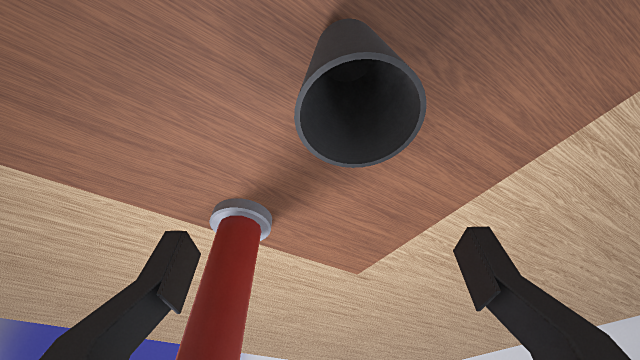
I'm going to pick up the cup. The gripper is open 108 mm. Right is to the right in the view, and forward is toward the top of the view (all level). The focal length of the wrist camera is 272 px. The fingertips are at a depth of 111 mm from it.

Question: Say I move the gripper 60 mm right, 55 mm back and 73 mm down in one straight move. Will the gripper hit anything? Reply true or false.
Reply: false

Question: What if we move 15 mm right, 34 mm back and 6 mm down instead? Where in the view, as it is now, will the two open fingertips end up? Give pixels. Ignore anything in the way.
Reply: [250, 268] and [461, 265]

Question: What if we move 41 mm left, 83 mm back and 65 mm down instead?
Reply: [203, 228] and [338, 226]
